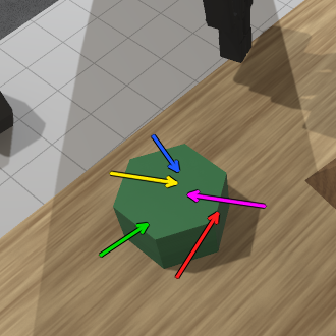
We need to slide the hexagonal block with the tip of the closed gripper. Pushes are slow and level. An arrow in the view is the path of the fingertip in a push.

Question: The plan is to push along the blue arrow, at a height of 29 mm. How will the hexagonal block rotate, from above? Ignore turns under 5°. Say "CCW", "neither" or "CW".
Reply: CW
